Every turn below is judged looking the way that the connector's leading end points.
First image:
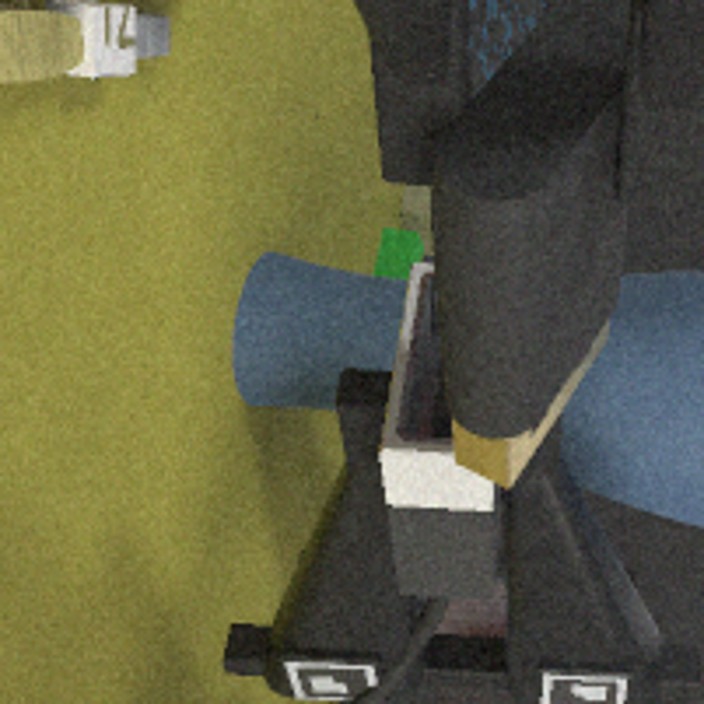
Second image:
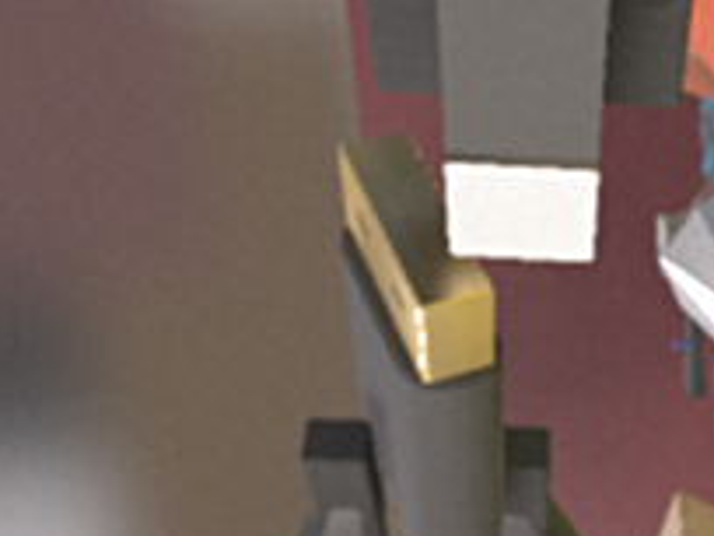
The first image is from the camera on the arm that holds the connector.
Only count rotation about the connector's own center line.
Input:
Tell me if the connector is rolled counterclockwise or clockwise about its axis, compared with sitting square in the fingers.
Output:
clockwise
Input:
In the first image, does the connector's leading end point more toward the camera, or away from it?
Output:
away
